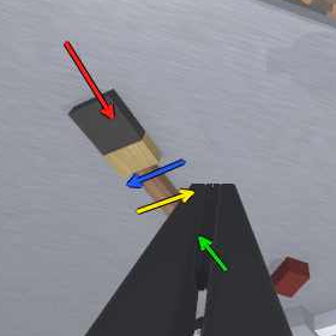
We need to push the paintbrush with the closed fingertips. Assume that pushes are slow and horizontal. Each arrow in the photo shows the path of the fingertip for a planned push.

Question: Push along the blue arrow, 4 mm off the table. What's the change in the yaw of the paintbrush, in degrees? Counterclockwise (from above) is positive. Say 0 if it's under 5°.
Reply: -27
